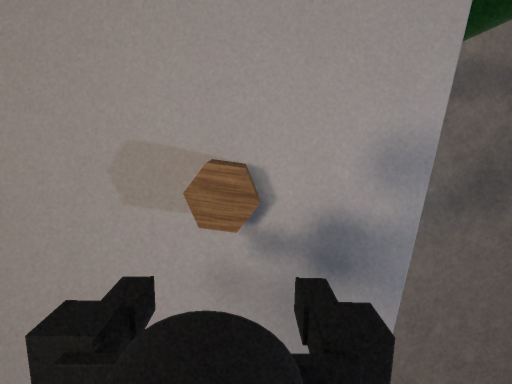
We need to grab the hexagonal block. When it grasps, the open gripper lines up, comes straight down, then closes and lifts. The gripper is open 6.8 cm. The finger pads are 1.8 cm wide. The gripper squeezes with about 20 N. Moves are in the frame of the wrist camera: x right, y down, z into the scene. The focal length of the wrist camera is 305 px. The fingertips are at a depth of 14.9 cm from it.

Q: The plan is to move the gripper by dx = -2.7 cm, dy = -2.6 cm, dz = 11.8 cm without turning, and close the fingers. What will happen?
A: A finger hits the hexagonal block on the way in.

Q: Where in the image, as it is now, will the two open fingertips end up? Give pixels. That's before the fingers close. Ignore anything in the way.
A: (168, 218) and (246, 219)

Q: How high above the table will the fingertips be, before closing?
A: 1.5 cm

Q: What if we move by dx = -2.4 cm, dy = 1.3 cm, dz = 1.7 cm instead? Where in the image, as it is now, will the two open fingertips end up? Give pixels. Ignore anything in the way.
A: (121, 305) and (246, 306)

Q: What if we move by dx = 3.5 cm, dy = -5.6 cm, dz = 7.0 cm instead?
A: (235, 181) and (330, 183)
